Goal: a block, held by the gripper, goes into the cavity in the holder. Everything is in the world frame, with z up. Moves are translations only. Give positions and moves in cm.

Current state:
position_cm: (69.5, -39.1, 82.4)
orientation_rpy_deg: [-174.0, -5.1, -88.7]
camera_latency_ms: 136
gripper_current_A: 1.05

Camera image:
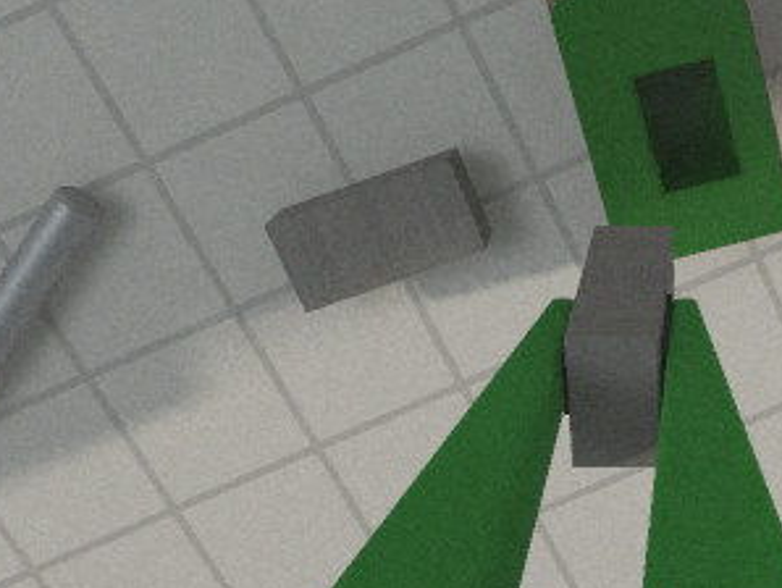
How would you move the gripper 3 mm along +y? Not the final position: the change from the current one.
(0.0, 0.3, 0.0)
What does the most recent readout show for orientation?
[-174.0, -5.1, -88.7]
